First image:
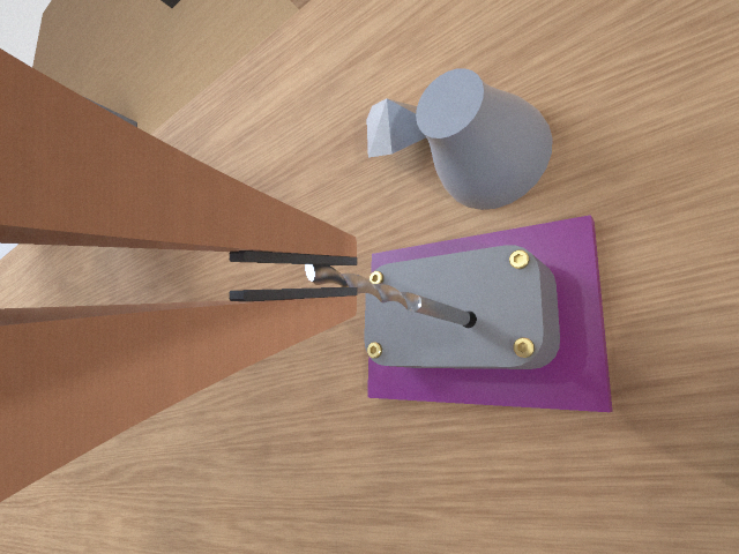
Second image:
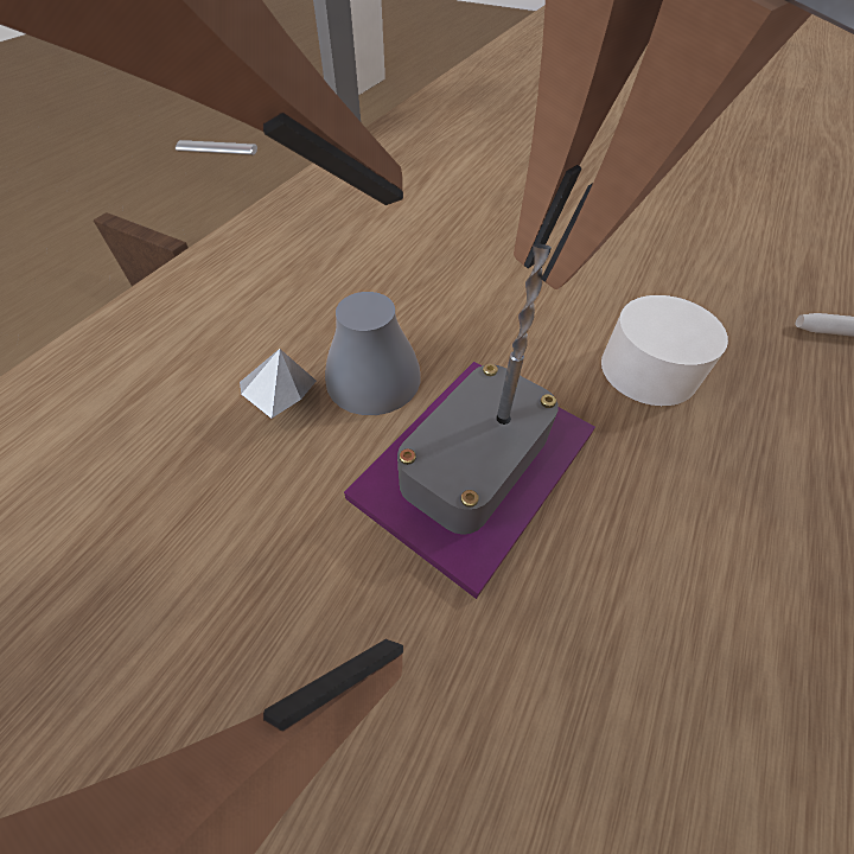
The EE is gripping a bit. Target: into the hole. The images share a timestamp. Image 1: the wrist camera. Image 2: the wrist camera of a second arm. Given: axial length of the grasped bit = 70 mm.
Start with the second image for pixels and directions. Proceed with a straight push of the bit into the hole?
Yes. It's lined up and straight, so push it straight in.

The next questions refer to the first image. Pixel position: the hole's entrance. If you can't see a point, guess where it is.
[468, 319]

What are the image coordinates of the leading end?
[463, 318]

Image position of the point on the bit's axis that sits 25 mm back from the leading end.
[425, 306]

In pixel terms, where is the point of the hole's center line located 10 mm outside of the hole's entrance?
[454, 315]

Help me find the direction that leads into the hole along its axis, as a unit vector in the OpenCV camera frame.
[0.59, 0.20, 0.78]

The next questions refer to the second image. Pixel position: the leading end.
[503, 415]

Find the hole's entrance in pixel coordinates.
[503, 418]

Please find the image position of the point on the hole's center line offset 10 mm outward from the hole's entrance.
[507, 401]

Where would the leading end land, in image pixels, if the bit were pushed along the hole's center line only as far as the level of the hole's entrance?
[502, 419]

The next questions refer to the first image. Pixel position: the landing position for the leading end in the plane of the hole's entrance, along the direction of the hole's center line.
[466, 319]
